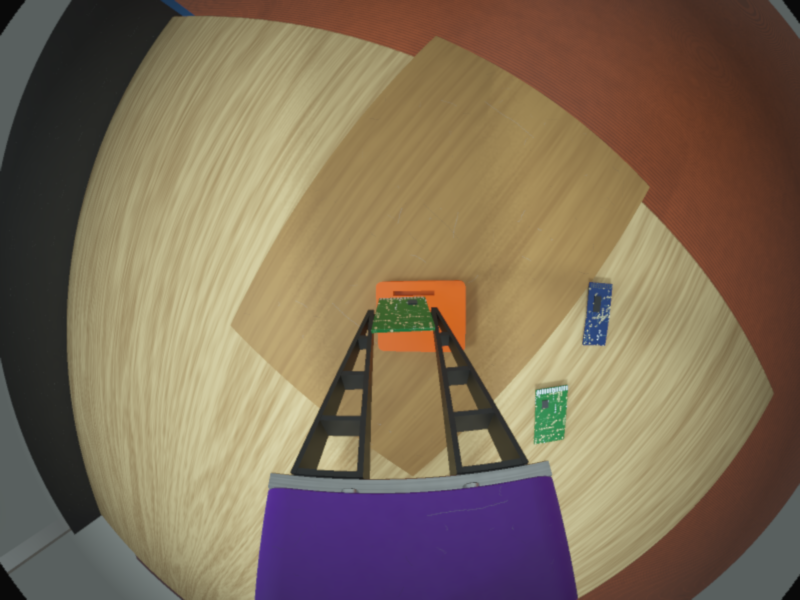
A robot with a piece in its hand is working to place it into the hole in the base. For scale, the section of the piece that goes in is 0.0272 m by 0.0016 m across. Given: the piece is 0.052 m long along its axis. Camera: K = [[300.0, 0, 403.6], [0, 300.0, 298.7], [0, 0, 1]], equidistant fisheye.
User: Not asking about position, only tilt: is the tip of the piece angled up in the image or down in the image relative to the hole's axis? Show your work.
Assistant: Tip at (402, 298)
50 mm back along its center line: (403, 329)
If it were straight, that would be at (381, 312)
The difference has a component of 16.6 px down in the image
At about 2.29 px/mm, that's 16.6 / 2.29 = 7.2 mm
Its back end leans asin(7.2 / 50) = 8° that way, so its tip points up in the image
=> up
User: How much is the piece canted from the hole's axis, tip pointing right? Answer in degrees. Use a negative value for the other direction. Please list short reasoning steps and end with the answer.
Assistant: Tip at (402, 298)
50 mm back along its center line: (403, 329)
If it were straight, that would be at (381, 312)
The difference has a component of 20.8 px right
At about 2.29 px/mm, that's 20.8 / 2.29 = 9.1 mm
Its back end leans asin(9.1 / 50) = 10° that way, so its tip points left
=> -10
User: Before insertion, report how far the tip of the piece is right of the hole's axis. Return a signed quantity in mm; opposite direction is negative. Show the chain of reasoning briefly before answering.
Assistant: Tip at (402, 298), hole at (413, 293)
Gap along the axis ≈ 31.5 mm
Pushed straight in, it lands at (409, 293)
Its miss has a component of 3.5 px left
Scale that way ≈ 1.43 px/mm
Offset = 3.5 / 1.43 = 2.4 mm
=> -2.4
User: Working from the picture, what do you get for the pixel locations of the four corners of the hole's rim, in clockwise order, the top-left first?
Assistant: (392, 291), (434, 290), (434, 295), (393, 295)
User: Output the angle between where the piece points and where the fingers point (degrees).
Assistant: 23°
